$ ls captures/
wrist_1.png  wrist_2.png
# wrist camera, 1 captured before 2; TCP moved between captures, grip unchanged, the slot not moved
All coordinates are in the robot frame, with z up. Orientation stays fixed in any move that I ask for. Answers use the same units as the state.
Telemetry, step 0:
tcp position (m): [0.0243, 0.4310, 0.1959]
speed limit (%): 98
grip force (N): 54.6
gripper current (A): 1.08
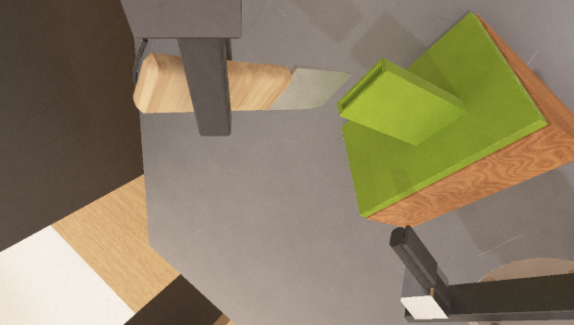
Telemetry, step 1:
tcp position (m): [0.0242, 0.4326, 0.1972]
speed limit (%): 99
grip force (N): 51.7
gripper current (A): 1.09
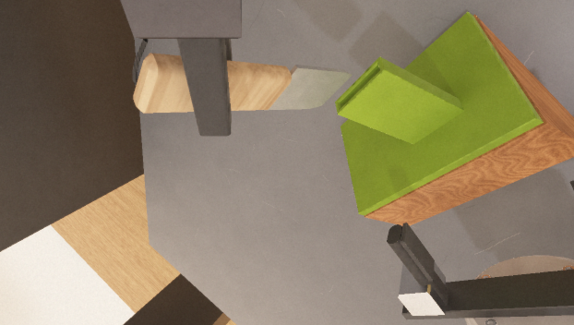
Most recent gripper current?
1.09 A

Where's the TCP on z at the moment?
0.1972
